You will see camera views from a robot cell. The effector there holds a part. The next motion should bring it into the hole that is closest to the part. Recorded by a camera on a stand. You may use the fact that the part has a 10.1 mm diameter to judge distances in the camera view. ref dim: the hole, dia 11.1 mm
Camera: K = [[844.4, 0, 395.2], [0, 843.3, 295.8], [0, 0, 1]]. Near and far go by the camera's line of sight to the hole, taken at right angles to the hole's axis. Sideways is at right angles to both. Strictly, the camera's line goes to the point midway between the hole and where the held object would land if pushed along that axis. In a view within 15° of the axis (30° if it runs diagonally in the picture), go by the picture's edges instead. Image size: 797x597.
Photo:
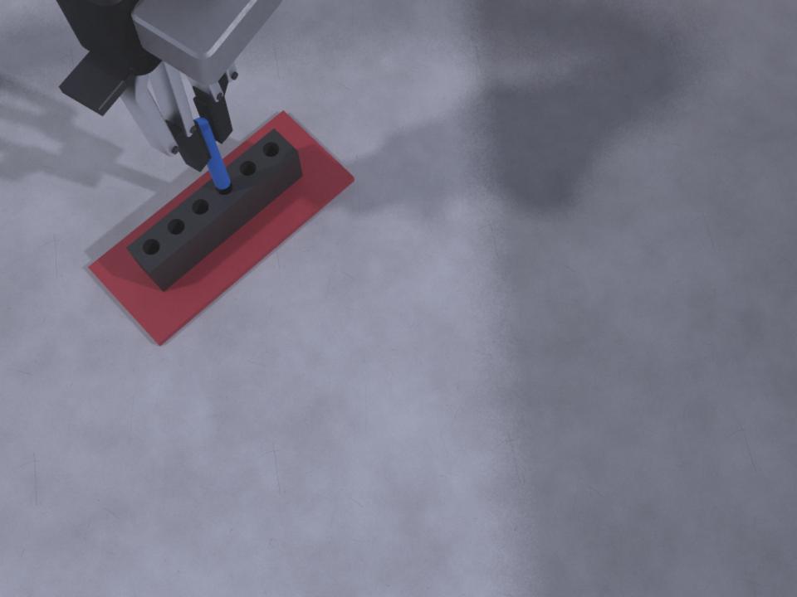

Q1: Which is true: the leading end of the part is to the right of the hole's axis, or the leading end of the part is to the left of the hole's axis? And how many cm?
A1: 0.01 cm right
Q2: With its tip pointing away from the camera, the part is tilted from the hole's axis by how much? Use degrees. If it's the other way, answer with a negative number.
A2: 0
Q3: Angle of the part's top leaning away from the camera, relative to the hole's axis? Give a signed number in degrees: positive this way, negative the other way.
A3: 0
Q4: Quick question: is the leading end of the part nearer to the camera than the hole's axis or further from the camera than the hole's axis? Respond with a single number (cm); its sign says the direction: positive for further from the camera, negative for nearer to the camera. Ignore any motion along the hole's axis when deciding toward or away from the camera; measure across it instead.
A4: -0.01
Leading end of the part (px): (222, 182)
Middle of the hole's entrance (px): (224, 187)
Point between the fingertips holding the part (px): (209, 146)
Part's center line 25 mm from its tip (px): (215, 164)
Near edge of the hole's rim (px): (227, 194)
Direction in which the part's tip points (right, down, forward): [-0.02, 0.33, 0.94]
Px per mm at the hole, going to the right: 1.5
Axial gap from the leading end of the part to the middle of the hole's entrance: 0.75 cm
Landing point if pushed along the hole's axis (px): (224, 187)
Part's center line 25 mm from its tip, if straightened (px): (215, 164)
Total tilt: 0°
